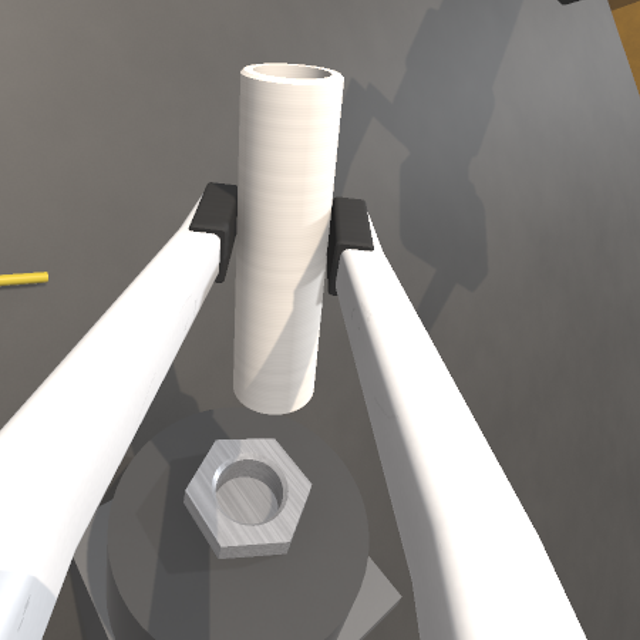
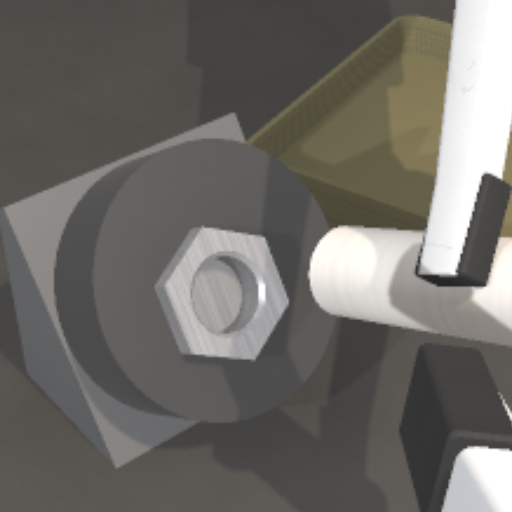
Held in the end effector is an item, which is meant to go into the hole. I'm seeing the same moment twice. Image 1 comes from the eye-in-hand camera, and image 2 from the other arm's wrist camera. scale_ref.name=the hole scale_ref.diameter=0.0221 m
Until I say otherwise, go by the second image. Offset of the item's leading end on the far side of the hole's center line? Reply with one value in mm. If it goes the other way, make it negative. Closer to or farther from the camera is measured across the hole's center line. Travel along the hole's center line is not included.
2.3
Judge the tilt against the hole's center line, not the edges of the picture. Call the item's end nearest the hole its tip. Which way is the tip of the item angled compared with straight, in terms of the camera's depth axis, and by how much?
Toward the camera, 4°
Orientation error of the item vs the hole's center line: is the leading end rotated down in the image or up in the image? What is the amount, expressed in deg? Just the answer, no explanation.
Up, 8 deg
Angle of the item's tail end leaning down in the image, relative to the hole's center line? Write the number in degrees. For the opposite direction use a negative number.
8
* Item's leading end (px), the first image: (273, 384)
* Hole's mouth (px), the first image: (250, 487)
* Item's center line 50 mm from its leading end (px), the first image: (283, 216)
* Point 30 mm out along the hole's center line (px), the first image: (264, 425)
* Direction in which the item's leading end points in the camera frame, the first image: [-0.07, 0.92, 0.39]
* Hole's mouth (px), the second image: (228, 294)
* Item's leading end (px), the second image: (344, 271)
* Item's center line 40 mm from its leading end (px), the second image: (469, 286)
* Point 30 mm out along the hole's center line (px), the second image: (287, 290)
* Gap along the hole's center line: 52.0 mm
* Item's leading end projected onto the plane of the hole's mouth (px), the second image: (234, 280)
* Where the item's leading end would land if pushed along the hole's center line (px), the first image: (246, 499)
